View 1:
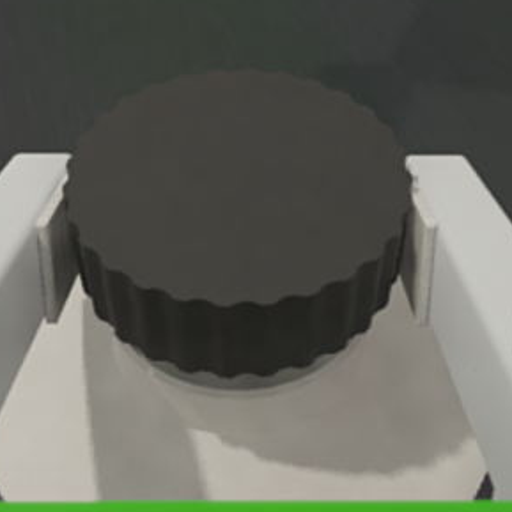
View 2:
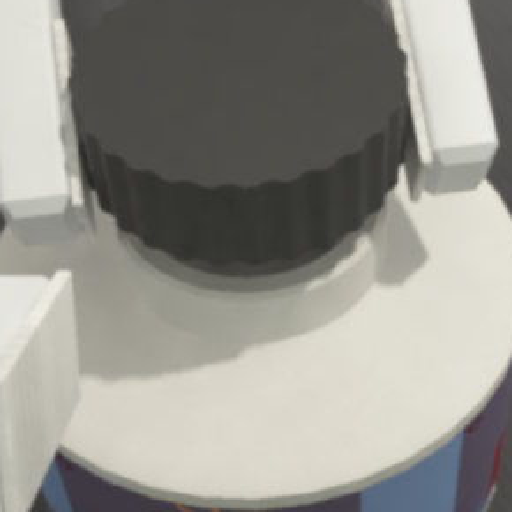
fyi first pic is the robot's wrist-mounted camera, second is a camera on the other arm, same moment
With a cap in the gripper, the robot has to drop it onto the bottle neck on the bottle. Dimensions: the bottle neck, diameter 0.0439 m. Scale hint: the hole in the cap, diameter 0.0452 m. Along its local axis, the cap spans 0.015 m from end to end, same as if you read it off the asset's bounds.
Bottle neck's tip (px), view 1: (240, 279)
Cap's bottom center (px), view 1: (239, 244)
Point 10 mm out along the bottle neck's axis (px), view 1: (239, 237)
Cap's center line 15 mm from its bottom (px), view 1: (238, 171)
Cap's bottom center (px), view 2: (245, 147)
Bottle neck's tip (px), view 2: (250, 193)
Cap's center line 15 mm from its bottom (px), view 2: (238, 70)
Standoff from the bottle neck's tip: 9 mm
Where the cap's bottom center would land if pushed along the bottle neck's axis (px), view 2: (249, 190)
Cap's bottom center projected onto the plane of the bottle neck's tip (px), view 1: (240, 282)

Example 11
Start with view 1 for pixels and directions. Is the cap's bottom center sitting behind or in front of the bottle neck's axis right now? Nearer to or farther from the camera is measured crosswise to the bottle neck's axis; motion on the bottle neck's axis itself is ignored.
In front

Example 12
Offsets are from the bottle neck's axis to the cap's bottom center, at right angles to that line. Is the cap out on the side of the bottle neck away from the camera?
No

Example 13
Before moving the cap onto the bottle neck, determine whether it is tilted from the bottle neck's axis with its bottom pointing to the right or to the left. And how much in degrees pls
0°

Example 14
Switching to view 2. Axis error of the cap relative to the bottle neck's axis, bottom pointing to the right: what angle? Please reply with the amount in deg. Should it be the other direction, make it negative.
0
